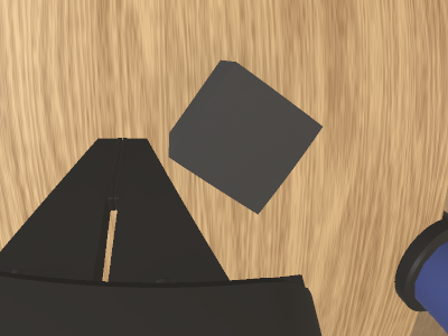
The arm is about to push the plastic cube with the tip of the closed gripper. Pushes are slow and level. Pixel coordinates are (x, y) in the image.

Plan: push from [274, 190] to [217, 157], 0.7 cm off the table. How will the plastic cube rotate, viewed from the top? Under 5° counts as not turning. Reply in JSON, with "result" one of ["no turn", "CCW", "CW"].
{"result": "CW"}

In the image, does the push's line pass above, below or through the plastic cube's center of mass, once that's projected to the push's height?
Below it

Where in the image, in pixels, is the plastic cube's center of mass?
[238, 130]

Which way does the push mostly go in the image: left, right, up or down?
left
